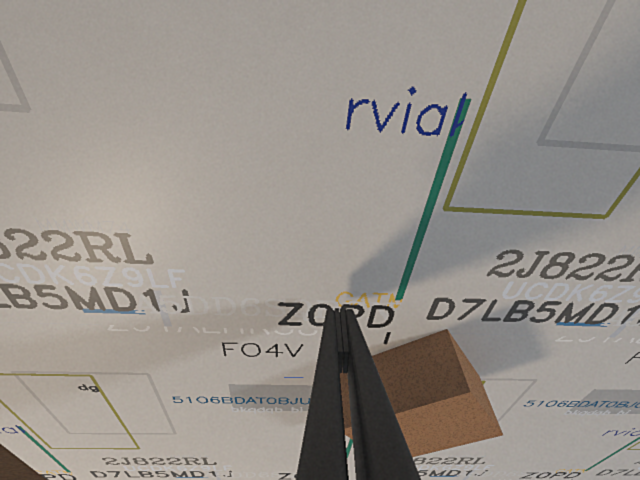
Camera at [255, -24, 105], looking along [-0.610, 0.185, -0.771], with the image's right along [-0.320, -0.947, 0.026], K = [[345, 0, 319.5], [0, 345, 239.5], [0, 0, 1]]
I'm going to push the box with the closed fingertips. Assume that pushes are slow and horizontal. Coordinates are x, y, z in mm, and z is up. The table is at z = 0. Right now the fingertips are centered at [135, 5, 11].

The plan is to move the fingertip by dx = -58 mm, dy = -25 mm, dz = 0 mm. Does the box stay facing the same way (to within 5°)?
No.
